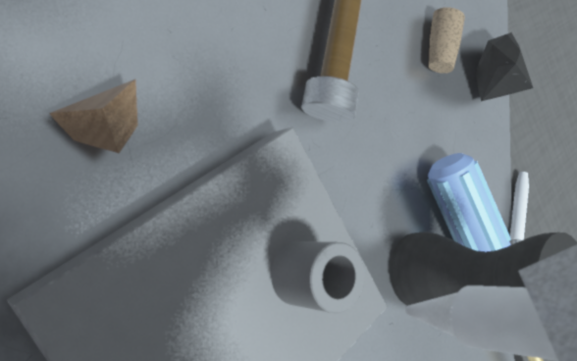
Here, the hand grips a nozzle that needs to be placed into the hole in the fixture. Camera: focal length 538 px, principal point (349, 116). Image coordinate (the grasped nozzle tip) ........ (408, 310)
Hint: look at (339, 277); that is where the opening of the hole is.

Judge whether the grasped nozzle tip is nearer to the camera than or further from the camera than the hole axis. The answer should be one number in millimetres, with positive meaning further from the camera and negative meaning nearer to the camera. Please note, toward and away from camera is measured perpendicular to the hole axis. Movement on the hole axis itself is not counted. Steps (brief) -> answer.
Tip at (408, 310), hole at (339, 277)
Gap along the axis ≈ 34.4 mm
Pushed straight in, it lands at (324, 296)
Its miss has a component of 12.5 px nearer to the camera
Scale that way ≈ 2.75 px/mm
Offset = 12.5 / 2.75 = 4.5 mm
So: -4.5

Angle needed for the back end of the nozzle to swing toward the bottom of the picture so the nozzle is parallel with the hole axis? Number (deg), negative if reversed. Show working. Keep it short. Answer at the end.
Tip at (408, 310)
30 mm back along its center line: (513, 320)
If it were straight, that would be at (516, 327)
The difference has a component of 7.0 px toward the top of the picture
At about 5.46 px/mm, that's 7.0 / 5.46 = 1.3 mm
Its back end leans asin(1.3 / 30) = 2° that way, so its tip points toward the bottom of the picture
So: 2

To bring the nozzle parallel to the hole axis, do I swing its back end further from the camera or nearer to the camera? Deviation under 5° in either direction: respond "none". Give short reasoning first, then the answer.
If it were straight, the nozzle would be seen about 45° from end-on
It's seen about 42° from end-on
Its back end leans 45 - 42 = 3° nearer to the camera, so its tip points further from the camera
So: none

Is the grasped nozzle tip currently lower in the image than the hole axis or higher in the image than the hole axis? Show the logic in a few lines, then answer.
Tip at (408, 310), hole at (339, 277)
Gap along the axis ≈ 34.4 mm
Pushed straight in, it lands at (324, 296)
Its miss has a component of 21.3 px toward the bottom of the picture
Scale that way ≈ 3.61 px/mm
Offset = 21.3 / 3.61 = 5.9 mm
So: lower

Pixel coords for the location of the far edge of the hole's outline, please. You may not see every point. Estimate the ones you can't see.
(355, 279)

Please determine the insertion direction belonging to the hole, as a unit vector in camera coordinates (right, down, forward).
[-0.62, 0.16, 0.77]

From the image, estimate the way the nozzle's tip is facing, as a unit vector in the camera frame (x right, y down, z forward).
[-0.59, 0.22, 0.78]

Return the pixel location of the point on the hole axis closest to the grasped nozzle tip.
(423, 286)
